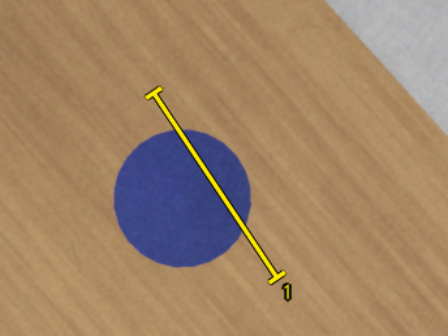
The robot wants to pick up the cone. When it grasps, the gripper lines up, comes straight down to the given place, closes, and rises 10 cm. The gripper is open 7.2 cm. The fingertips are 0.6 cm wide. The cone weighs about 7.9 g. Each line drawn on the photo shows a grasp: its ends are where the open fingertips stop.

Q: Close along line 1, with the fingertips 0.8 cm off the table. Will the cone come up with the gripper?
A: No.
